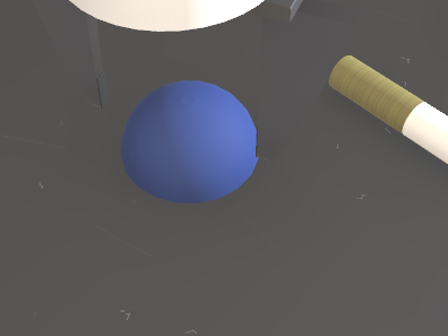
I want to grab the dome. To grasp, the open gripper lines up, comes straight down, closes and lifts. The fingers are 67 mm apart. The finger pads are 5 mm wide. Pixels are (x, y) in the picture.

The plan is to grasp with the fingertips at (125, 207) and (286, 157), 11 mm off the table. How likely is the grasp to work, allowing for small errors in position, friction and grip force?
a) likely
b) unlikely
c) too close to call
b
